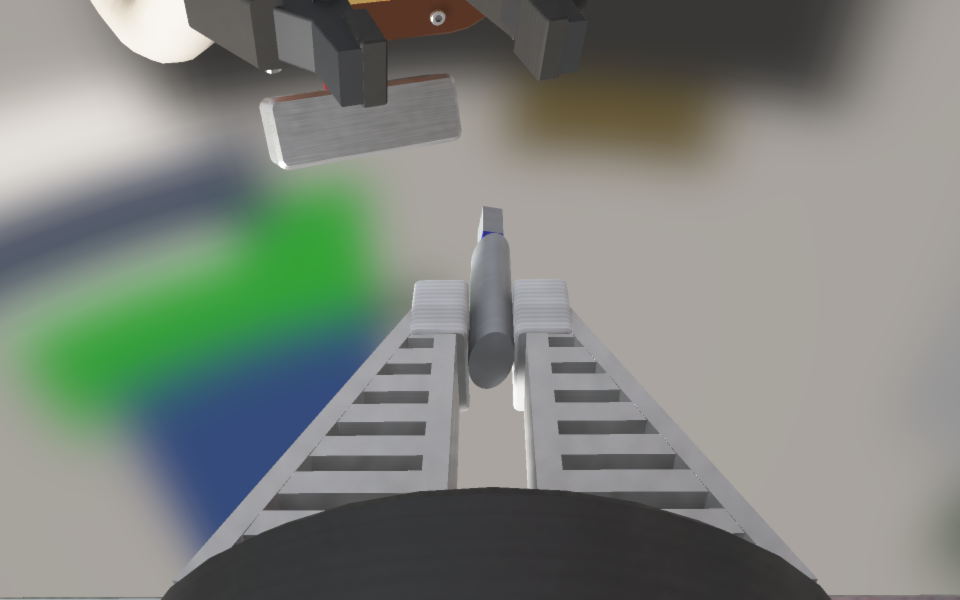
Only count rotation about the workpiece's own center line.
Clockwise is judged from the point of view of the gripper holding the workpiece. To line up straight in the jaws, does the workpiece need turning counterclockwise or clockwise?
counterclockwise
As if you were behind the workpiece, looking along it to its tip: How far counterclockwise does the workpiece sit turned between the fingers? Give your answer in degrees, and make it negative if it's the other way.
-11
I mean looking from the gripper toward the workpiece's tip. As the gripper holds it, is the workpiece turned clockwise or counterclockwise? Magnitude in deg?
11° clockwise
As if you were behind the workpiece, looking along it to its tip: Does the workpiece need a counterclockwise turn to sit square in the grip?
yes
